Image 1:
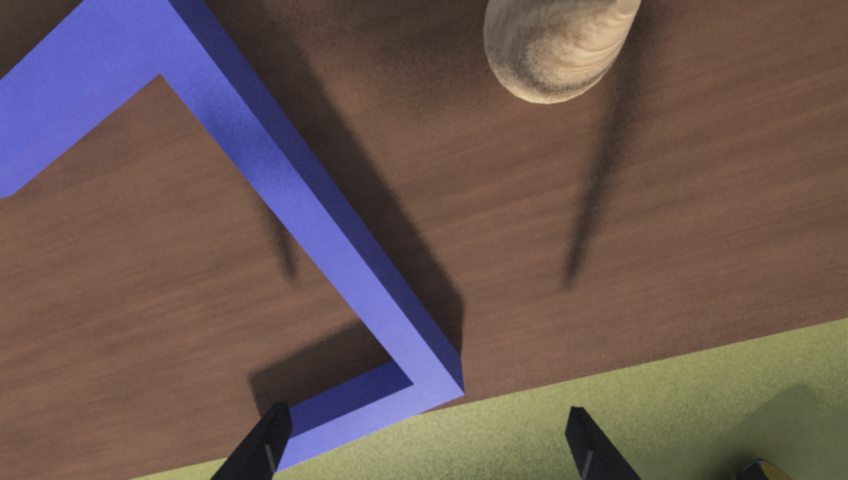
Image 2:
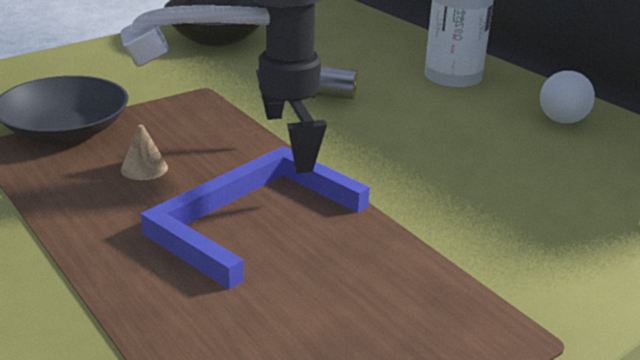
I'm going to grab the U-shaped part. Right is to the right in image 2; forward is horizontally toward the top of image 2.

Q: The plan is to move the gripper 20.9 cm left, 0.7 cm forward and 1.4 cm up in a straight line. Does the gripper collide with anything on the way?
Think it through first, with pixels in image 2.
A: Path of the gripper's tip: (288, 143) to (64, 120)
Height above the table: 3.0 cm to 4.5 cm
Nothing is in the way.
Answer: No
